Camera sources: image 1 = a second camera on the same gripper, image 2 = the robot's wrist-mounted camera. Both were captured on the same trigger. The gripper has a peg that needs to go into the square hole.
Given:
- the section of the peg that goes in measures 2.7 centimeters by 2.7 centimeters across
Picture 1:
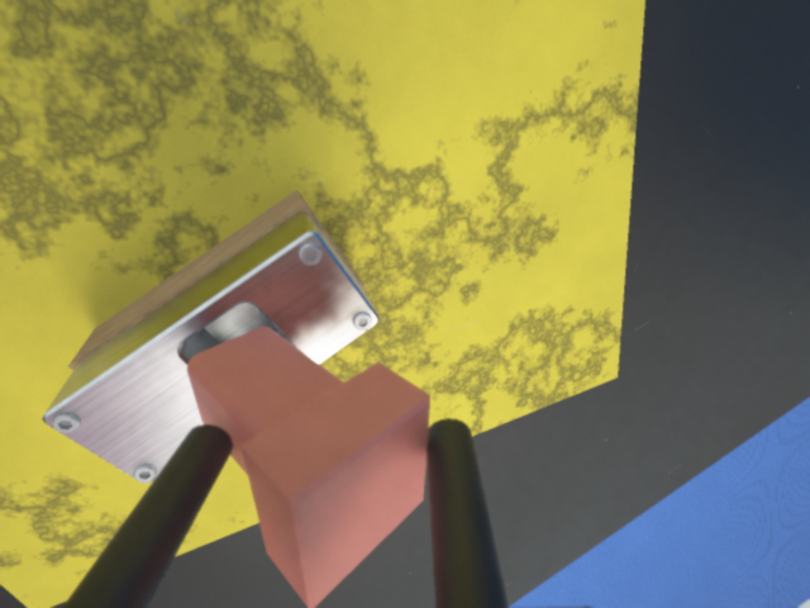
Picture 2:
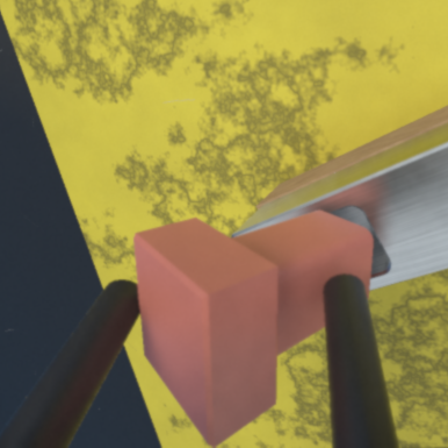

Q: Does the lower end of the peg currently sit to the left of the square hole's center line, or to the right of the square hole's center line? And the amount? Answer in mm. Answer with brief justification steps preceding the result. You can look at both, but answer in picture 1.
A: Tip at [237, 374], square hole at [241, 353]
Gap along the axis ≈ 8.0 mm
Pushed straight in, it lands at [238, 361]
Its miss has a component of 2.8 px to the left
Scale that way ≈ 3.3 px/mm
Offset = 2.8 / 3.3 = 0.8 mm
Answer: 0.8 mm left
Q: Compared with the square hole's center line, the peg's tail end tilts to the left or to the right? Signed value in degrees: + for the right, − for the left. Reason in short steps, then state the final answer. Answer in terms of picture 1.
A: Tip at [237, 374]
50 mm back along its center line: [340, 470]
If it were straight, that would be at [230, 506]
The difference has a component of 111.9 px to the right
At about 4.62 px/mm, that's 111.9 / 4.62 = 24.2 mm
Its tail end leans asin(24.2 / 50) = 29° that way, so its tip points to the left
Answer: 29
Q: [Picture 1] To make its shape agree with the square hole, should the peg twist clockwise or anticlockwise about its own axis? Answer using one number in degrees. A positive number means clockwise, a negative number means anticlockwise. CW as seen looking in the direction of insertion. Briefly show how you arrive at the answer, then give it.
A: Across its tip, its midline runs from [195, 394] to [273, 356]
Matched to the square hole, that would run from [205, 407] to [266, 343]
So it's rolled about 29° clockwise
Answer: -29
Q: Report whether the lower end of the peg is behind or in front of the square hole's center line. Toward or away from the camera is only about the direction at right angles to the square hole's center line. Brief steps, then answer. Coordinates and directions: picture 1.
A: Picture 1: tip at [237, 374], square hole at [241, 353]
Picture 2: tip at [341, 254], square hole at [342, 249]
Let g be the gap along the axis, d the offset away from picture 1's camera, and s the offset to the right in picture 1
s ≈ -0.9 mm
In picture 1 it looks 6.6 mm out along the axis: 0.5 g + 0.86 d = 6.6
In picture 2 it looks 1.9 mm out along the axis: 0.55 g - 0.83 d + 0.12 s = 1.9
Solving: g = 8.1 mm, d = 3.0 mm
Answer: behind
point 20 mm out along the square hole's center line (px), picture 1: [239, 389]
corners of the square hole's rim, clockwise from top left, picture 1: [174, 349], [247, 299], [301, 356], [235, 402]
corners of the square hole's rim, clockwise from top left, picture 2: [294, 229], [357, 204], [392, 269], [328, 289]
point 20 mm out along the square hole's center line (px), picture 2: [327, 280]
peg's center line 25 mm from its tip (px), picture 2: [285, 279]
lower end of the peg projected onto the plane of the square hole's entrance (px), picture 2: [346, 243]
